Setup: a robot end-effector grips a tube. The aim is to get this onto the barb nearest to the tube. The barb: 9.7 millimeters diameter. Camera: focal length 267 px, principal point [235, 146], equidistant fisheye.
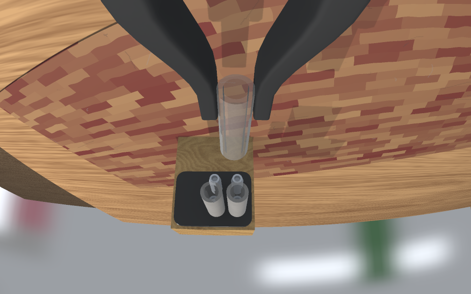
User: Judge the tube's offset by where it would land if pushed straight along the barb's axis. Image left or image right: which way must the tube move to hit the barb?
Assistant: Image right

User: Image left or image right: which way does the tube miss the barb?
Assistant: Image left

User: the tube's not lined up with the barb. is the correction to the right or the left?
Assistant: to the right

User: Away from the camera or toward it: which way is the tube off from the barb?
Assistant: toward
